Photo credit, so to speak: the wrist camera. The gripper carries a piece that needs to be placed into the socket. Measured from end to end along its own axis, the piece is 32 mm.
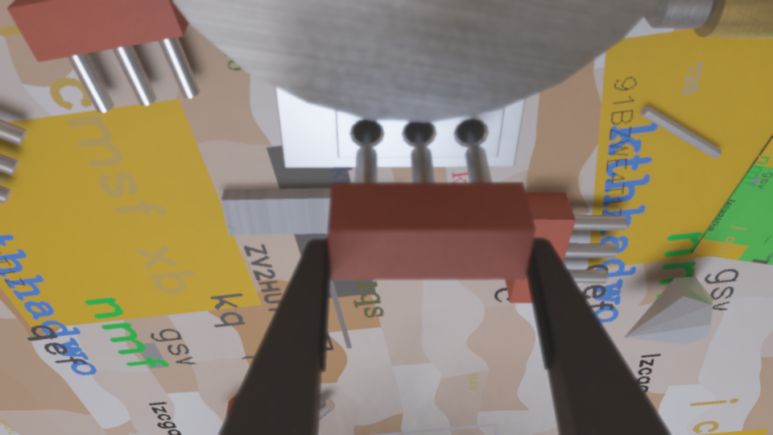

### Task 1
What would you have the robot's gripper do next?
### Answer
It's lined up and straight, so slide it straight in.
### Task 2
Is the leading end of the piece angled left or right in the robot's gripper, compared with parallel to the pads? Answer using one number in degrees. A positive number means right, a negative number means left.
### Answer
0
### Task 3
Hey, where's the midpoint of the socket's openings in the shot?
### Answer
[419, 133]
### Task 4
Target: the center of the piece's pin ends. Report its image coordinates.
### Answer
[421, 154]
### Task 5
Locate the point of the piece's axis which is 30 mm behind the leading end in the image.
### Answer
[429, 248]
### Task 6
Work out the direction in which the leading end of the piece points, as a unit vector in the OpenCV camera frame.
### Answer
[-0.01, -0.65, 0.76]
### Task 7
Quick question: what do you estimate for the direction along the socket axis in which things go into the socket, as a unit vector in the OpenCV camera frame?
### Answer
[-0.01, -0.66, 0.76]
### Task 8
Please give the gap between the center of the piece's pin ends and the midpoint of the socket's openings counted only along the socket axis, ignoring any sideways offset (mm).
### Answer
8.3 mm
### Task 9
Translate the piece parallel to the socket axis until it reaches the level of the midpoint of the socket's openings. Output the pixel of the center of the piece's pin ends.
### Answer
[419, 133]
